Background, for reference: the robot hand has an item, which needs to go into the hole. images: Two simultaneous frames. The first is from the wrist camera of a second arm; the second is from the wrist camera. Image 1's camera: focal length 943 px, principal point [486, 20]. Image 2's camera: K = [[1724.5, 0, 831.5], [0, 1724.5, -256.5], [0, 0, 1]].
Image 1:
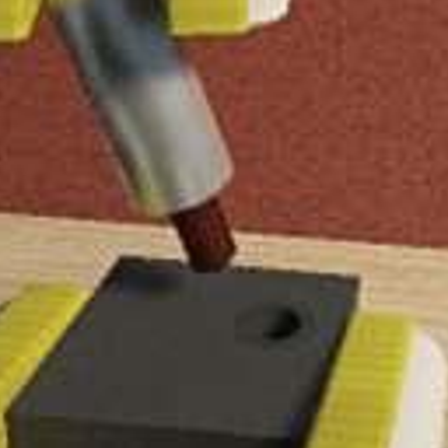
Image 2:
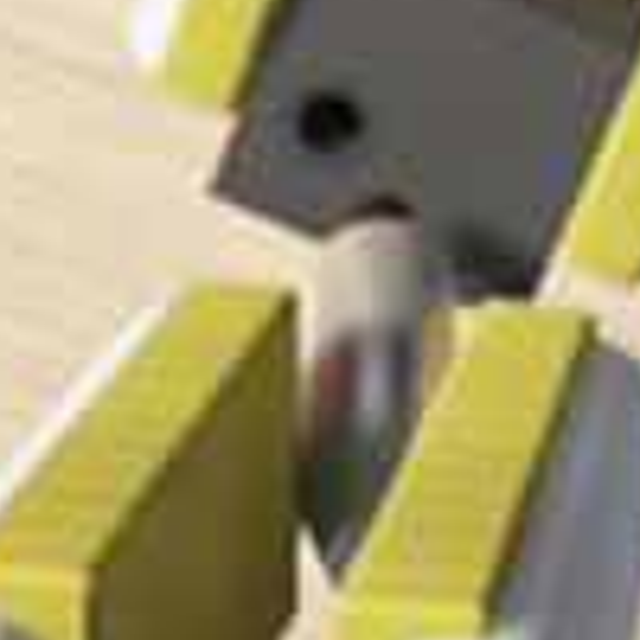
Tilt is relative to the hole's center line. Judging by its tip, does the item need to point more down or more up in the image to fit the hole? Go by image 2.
down

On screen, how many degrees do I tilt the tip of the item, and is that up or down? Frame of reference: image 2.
2°, down

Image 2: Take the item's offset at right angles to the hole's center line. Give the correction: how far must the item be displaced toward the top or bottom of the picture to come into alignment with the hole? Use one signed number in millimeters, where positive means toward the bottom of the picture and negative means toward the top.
-6.1 mm

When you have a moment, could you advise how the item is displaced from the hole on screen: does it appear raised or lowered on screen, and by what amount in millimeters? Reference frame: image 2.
Lowered, 6.1 mm

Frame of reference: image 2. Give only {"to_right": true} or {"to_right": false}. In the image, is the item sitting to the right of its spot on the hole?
{"to_right": true}

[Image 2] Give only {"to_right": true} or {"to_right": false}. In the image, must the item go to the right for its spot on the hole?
{"to_right": false}

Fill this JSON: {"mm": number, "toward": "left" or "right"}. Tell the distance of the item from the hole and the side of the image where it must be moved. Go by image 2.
{"mm": 5.7, "toward": "left"}

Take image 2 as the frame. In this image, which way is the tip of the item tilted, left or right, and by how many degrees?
Left, 18 degrees

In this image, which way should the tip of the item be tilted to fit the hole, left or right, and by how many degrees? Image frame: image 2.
Right, 18 degrees
